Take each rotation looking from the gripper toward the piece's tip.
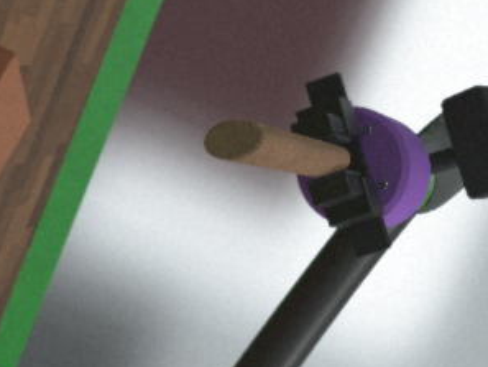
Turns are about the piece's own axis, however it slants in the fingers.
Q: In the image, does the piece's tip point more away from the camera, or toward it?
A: Toward
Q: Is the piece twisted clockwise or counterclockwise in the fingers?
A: Counterclockwise
